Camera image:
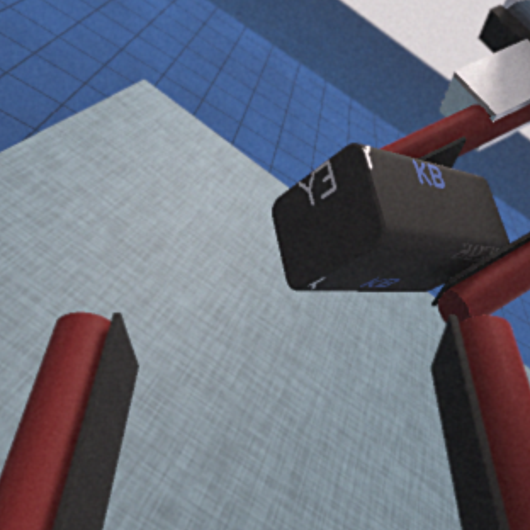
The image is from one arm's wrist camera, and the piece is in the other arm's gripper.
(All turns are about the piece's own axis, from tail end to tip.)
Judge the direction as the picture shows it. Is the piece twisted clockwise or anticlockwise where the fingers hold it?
clockwise
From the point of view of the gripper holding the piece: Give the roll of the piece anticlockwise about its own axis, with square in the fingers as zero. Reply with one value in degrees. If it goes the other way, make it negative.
16
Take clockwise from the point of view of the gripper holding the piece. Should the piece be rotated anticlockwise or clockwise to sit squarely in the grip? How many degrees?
clockwise, 16°
